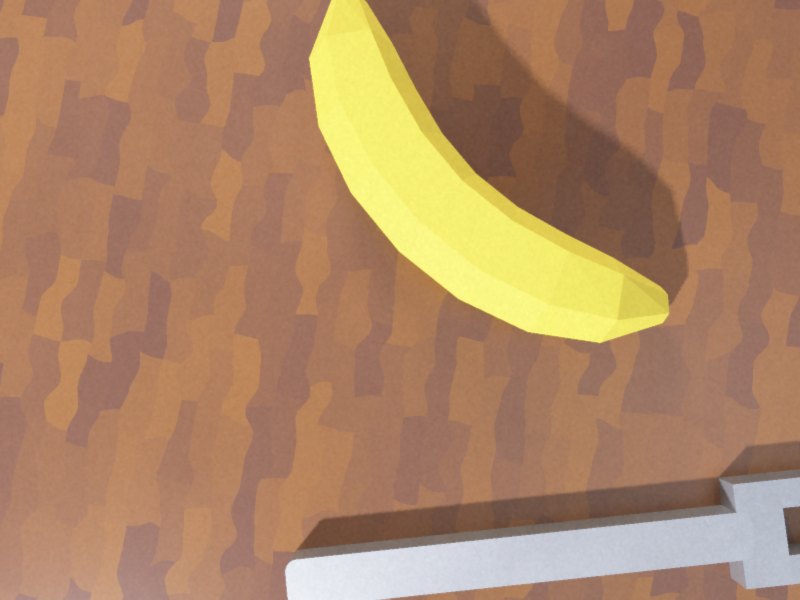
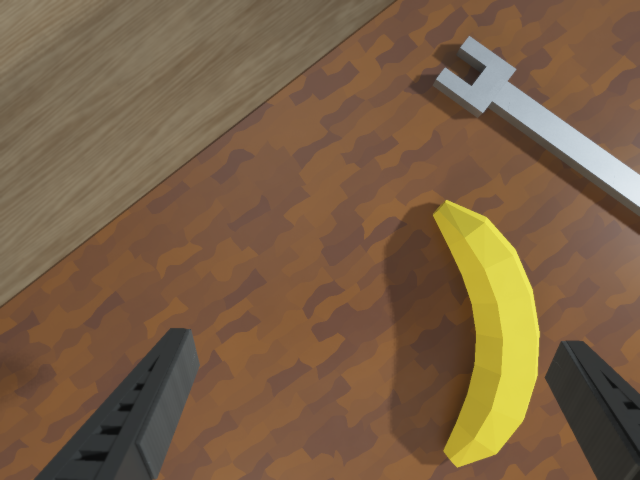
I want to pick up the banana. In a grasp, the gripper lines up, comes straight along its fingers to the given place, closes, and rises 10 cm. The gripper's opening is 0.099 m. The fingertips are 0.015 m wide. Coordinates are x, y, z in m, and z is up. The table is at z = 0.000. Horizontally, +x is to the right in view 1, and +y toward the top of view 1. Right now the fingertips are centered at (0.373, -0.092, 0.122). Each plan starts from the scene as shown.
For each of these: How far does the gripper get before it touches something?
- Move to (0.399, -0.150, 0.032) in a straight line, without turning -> All the way
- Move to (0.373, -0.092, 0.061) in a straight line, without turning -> All the way
